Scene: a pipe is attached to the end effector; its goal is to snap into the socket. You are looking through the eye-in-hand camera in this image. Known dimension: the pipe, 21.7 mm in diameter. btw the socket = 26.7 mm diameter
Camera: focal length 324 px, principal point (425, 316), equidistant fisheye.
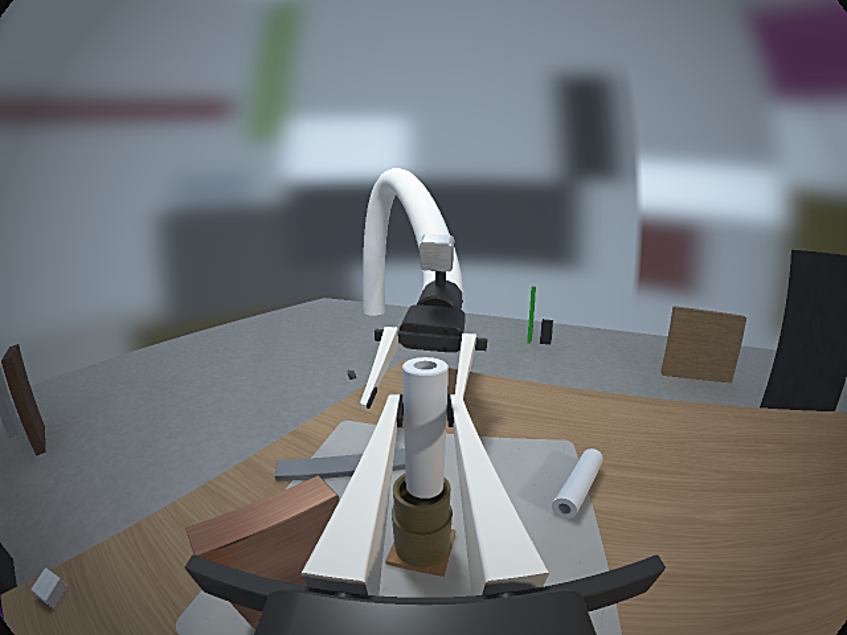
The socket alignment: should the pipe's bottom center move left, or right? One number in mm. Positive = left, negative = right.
+1.7
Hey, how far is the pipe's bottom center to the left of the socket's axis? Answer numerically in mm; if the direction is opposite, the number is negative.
-1.7
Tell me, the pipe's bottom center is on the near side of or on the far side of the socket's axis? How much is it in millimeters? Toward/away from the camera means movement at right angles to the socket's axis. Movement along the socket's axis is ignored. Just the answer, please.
1.1 mm to the far side
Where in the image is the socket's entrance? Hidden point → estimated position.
(421, 488)
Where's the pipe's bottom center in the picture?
(424, 485)
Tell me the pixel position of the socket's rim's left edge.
(398, 487)
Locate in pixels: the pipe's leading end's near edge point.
(424, 498)
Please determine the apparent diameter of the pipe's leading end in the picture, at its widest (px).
37
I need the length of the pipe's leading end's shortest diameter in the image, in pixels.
24
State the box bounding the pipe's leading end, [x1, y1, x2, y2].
[406, 473, 443, 498]
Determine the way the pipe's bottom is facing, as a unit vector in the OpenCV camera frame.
[0.00, 0.97, 0.24]
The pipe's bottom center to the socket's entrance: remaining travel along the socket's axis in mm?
1.1 mm
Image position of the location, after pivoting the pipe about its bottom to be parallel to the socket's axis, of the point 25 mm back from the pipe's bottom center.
(424, 453)
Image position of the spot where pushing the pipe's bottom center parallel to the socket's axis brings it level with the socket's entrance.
(424, 486)
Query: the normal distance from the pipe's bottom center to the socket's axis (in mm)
2.0
